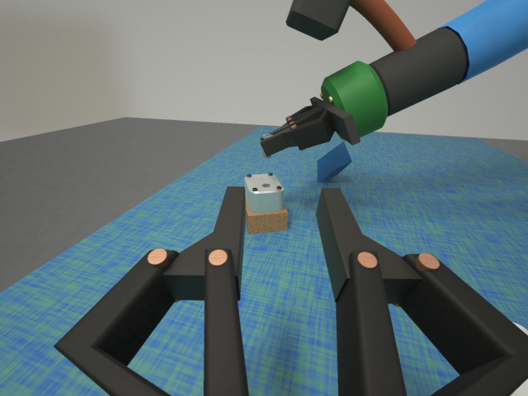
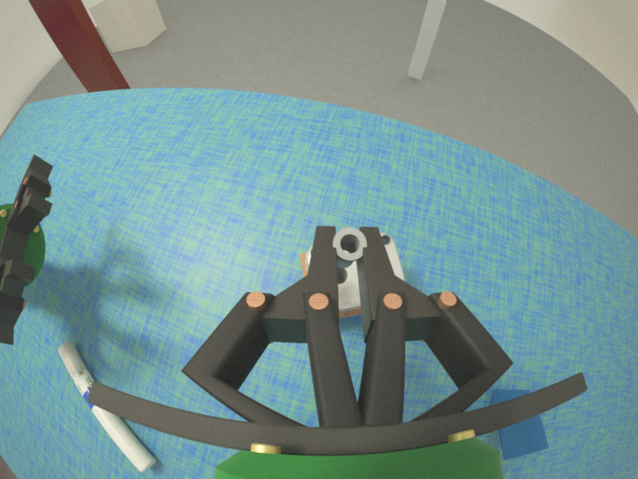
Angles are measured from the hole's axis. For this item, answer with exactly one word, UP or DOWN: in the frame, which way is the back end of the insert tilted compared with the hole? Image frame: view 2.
DOWN
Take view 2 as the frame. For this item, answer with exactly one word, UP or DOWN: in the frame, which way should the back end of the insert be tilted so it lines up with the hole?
UP
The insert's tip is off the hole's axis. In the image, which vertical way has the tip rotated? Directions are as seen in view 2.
Up
